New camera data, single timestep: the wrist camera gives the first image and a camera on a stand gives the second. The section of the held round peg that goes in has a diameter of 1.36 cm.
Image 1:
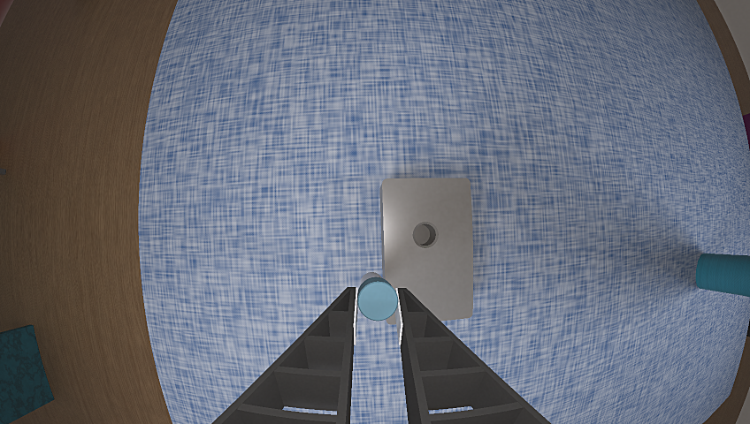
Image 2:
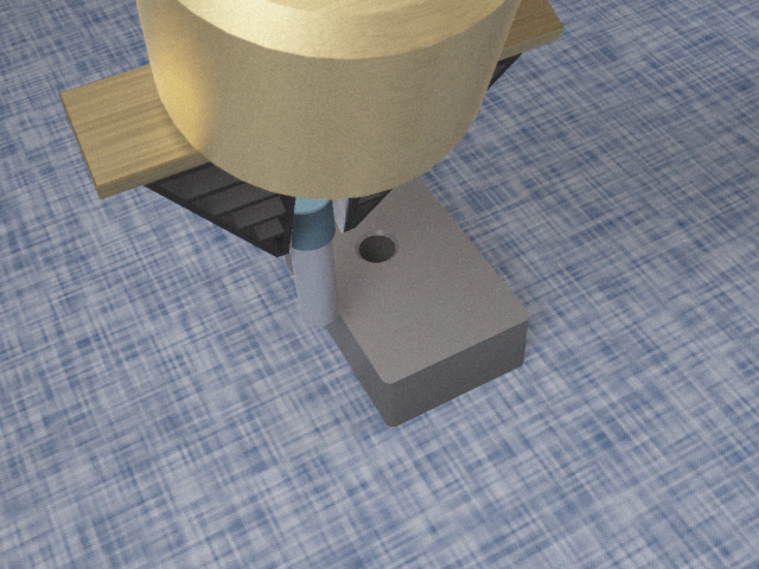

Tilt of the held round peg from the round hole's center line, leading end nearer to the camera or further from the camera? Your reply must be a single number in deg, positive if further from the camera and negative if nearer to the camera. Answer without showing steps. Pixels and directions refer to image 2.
-3
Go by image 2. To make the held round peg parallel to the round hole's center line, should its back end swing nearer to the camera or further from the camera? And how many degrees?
nearer, 3 degrees
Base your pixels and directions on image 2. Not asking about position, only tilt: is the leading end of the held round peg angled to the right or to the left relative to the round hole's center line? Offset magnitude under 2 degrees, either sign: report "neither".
neither
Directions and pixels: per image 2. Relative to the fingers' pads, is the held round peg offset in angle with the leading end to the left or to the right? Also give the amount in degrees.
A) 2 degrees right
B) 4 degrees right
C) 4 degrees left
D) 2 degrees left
D
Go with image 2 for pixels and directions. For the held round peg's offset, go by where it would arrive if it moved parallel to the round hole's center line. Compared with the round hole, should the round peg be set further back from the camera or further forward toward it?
Further back
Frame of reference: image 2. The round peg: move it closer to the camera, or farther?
Farther
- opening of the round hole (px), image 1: (425, 234)
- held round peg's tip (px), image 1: (371, 283)
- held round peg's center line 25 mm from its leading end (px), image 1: (374, 290)
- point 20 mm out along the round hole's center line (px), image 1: (432, 235)
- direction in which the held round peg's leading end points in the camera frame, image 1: [-0.06, 0.09, 0.99]
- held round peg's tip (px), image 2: (320, 310)
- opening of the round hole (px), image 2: (377, 246)
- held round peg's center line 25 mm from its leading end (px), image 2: (312, 260)
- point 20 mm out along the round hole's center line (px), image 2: (374, 209)
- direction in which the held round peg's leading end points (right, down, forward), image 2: [0.05, 0.67, 0.74]
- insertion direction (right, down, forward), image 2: [0.05, 0.64, 0.77]
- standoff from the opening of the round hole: 13.1 mm
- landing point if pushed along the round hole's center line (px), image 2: (323, 333)
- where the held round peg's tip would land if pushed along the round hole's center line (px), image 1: (371, 279)
